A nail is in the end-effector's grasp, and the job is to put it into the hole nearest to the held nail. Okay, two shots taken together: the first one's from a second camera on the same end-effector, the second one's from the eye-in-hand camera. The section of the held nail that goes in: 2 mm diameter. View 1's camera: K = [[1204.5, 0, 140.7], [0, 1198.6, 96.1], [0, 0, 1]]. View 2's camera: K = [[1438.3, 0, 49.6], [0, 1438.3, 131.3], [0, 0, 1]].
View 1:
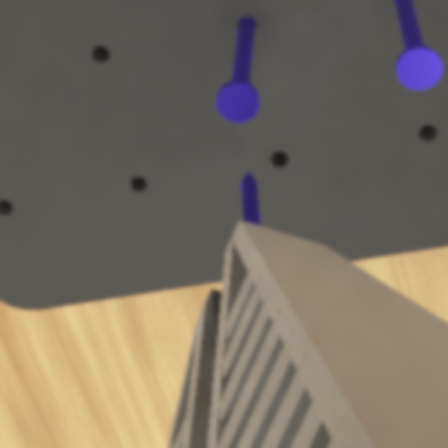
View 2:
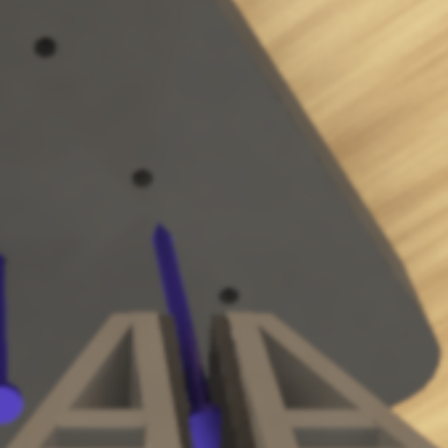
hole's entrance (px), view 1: [279, 159]
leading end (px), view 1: [248, 171]
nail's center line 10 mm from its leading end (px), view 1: [251, 212]
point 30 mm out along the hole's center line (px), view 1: [274, 288]
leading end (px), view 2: [158, 223]
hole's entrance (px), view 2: [142, 178]
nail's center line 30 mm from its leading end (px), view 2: [198, 394]
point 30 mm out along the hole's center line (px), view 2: [176, 360]
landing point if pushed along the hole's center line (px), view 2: [155, 206]
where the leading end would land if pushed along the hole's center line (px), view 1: [249, 160]
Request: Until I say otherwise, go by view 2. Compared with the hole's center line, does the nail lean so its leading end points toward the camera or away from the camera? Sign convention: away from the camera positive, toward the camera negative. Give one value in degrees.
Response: 4
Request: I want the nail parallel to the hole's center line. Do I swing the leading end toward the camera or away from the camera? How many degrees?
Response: toward, 4°
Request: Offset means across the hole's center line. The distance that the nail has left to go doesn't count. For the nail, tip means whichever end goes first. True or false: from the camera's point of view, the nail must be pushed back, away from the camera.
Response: False
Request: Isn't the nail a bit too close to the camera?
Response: No
